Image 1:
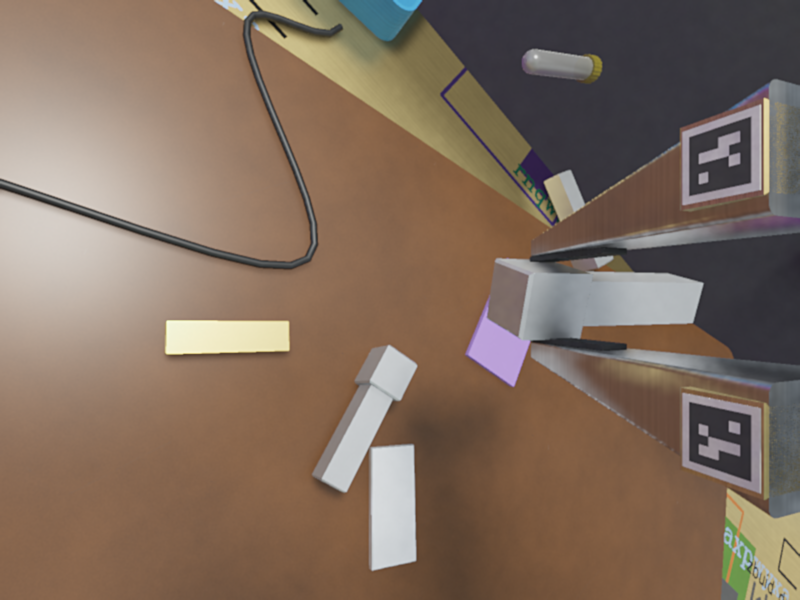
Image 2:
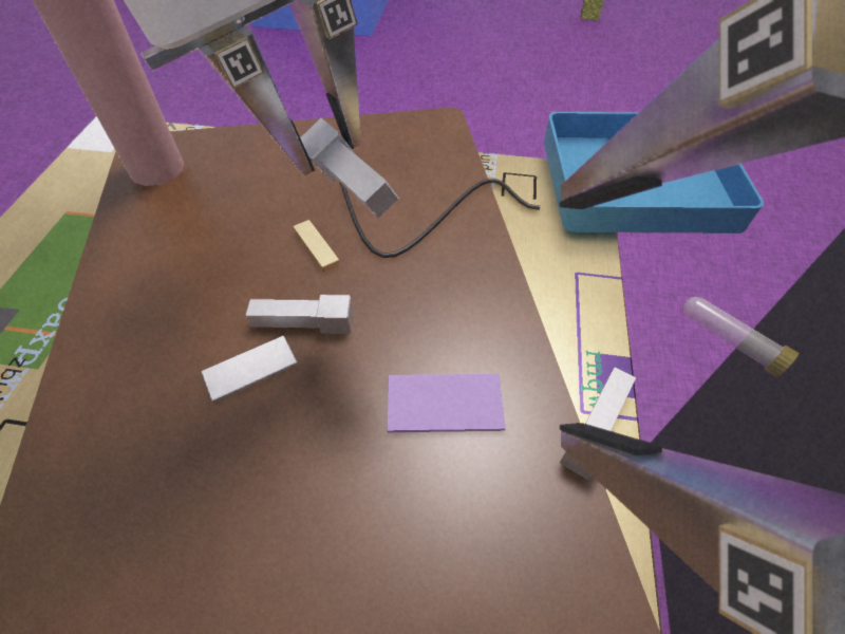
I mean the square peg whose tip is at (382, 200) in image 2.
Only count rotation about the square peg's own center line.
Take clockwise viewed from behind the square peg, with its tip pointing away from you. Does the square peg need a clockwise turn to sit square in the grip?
No

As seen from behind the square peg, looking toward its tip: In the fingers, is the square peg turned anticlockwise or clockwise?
Clockwise

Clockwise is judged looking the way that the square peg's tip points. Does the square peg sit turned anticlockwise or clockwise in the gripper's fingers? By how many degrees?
16 deg clockwise

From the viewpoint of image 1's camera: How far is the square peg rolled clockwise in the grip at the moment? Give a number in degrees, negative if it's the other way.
16
